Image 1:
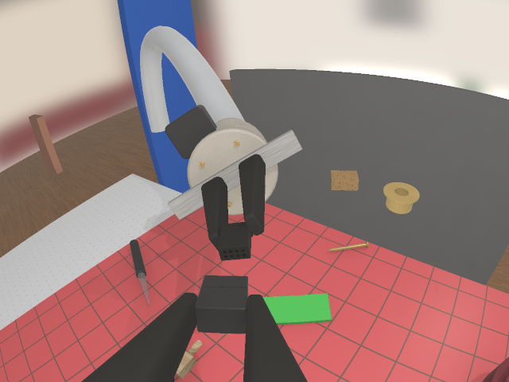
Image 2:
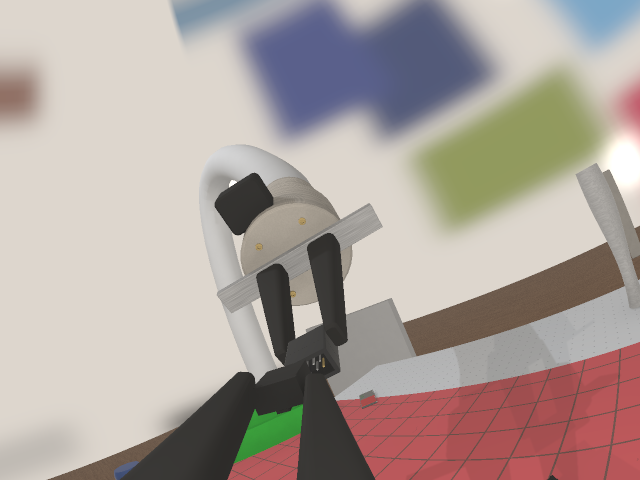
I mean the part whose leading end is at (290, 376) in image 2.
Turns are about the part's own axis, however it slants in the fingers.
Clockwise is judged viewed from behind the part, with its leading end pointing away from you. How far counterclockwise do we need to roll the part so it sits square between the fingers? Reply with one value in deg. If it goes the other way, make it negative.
-21
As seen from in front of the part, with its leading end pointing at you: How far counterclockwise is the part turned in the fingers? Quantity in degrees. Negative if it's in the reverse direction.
-21
